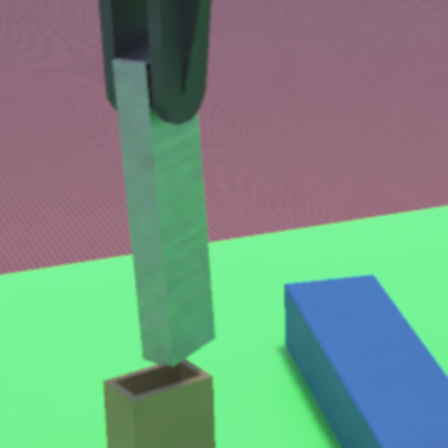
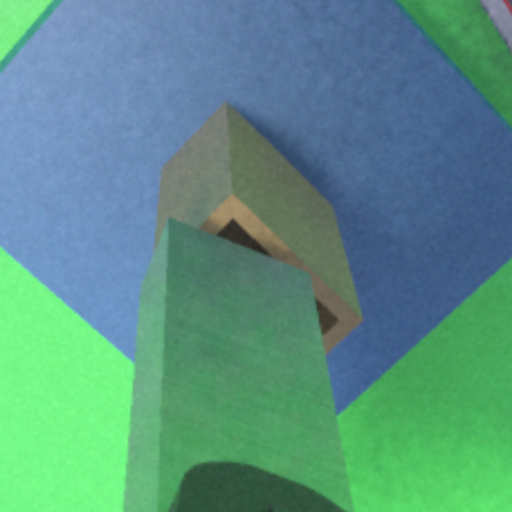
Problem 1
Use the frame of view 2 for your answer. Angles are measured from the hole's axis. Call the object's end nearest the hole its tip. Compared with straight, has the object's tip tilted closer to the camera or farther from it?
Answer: Closer to the camera.

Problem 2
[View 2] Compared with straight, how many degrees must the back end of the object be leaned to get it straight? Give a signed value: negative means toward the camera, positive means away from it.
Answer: -2°

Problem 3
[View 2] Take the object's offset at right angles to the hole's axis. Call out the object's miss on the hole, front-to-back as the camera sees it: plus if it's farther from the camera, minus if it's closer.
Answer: -5.8 mm

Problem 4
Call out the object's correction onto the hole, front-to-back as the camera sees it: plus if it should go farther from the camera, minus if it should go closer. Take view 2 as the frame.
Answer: +5.8 mm

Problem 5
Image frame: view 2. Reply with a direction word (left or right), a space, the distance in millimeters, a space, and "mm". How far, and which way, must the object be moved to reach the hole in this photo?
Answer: right 4.5 mm

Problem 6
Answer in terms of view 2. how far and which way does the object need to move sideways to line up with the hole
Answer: 4.5 mm right

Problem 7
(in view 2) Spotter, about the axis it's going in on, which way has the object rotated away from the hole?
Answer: Counterclockwise

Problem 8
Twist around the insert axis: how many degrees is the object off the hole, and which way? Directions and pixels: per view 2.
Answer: 21°, counterclockwise

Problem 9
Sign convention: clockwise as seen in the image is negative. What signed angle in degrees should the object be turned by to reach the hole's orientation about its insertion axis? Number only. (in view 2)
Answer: -21
